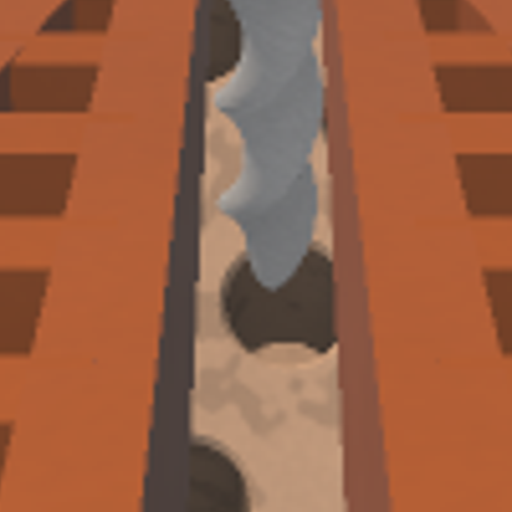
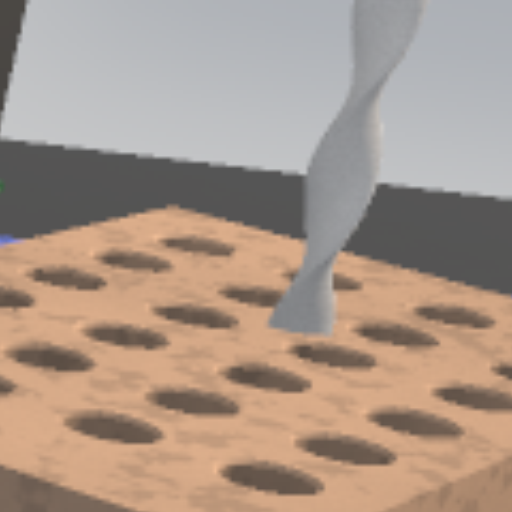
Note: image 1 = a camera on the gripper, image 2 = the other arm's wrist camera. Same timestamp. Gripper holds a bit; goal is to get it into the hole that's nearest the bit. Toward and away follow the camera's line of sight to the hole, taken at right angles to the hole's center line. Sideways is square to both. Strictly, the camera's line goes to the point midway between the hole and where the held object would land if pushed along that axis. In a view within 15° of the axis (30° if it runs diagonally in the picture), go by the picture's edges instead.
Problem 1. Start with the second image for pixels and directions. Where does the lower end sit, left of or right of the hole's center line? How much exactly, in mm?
right, 2.1 mm
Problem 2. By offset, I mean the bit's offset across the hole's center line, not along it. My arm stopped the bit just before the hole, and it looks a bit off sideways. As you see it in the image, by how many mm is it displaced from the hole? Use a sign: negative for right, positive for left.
-2.1 mm
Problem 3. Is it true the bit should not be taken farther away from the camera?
Yes
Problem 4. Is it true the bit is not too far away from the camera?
No
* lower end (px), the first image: [267, 243]
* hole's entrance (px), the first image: [288, 301]
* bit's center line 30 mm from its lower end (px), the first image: [268, 42]
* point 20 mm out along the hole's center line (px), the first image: [291, 185]
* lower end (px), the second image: [299, 329]
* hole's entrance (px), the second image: [262, 376]
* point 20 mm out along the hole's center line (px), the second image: [320, 162]
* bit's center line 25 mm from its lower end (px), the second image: [375, 56]
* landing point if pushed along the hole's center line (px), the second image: [286, 377]
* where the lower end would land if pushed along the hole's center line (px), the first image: [267, 268]
